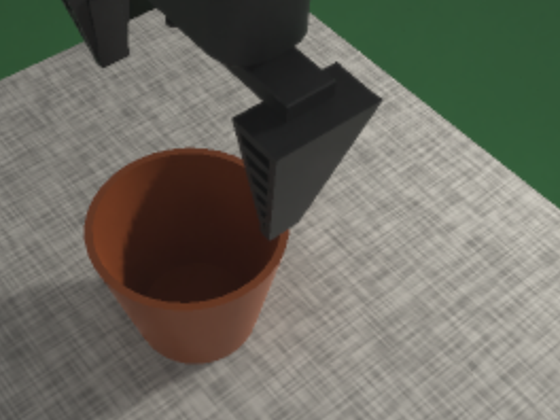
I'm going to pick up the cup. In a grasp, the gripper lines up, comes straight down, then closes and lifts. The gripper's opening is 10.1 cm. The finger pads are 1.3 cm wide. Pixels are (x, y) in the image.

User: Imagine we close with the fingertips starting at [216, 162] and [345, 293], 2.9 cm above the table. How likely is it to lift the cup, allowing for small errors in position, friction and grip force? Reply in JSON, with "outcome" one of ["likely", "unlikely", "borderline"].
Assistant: {"outcome": "unlikely"}
